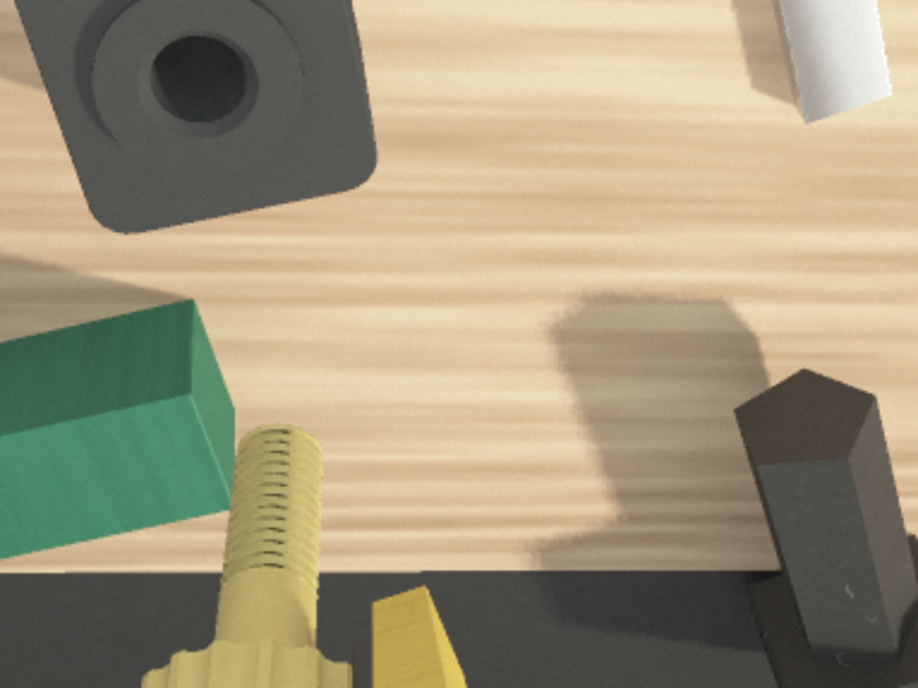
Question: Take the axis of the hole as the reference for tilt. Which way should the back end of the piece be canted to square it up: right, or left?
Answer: It should be canted right.

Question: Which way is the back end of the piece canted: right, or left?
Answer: It's canted left.

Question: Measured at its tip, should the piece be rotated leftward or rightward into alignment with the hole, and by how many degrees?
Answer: Leftward, 4.4°

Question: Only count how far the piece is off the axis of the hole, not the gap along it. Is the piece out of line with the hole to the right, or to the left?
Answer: right

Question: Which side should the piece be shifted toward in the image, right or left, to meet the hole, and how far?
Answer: Left, 9 mm

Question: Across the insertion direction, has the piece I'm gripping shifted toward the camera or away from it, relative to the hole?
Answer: It has shifted away from the camera.

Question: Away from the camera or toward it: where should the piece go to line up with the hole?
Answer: Toward it

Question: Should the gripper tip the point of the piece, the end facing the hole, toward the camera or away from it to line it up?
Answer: Away from it

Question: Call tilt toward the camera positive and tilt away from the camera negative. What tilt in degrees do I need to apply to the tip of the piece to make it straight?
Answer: -2.1°

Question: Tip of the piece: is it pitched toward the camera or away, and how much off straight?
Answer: Toward, 2.1°
